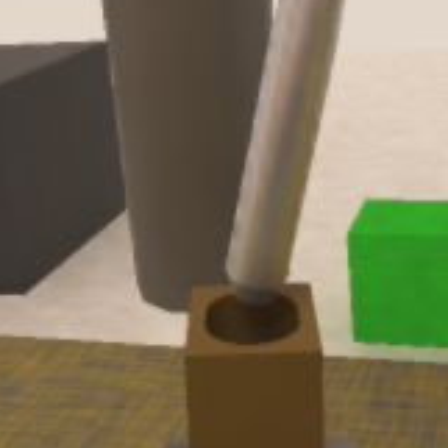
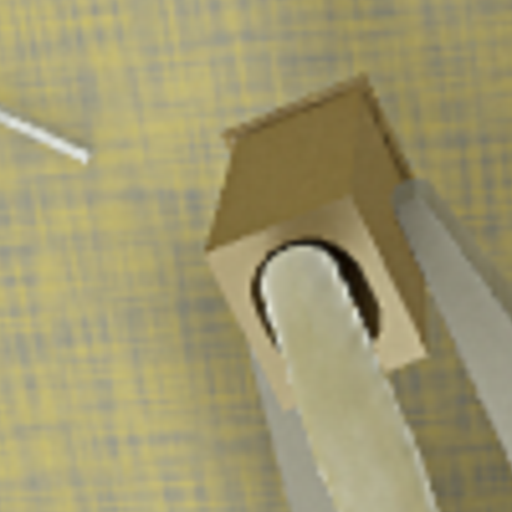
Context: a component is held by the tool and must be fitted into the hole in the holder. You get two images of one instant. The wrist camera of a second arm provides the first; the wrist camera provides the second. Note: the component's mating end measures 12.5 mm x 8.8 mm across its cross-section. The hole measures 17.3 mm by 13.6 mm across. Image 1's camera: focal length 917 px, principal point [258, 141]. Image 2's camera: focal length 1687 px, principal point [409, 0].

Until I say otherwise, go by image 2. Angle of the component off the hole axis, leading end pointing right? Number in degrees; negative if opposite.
-12

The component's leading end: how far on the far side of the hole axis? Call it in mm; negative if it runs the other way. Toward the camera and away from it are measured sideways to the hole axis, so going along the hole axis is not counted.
-3.6

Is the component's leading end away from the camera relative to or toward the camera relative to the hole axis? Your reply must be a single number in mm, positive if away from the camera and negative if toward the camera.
-3.6

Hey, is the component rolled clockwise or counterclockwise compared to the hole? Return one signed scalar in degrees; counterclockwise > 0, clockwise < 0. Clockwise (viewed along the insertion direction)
0

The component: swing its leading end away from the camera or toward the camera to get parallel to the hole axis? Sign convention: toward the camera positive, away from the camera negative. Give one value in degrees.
+4

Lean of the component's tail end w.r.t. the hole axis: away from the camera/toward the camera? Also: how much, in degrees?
Toward, 4°
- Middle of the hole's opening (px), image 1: [252, 316]
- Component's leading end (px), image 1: [251, 292]
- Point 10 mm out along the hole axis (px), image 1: [249, 251]
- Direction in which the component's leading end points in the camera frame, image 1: [-0.18, 0.93, 0.31]
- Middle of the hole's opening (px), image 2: [316, 305]
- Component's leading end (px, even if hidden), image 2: [301, 281]
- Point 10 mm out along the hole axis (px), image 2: [311, 346]
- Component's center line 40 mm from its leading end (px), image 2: [367, 457]
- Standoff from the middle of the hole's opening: 1.8 mm
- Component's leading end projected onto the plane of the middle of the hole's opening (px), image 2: [302, 275]
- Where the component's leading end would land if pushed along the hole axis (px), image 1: [252, 303]

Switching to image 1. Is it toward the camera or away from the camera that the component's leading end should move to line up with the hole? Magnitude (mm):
Toward, 4.2 mm

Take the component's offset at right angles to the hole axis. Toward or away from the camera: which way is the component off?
Away from the camera
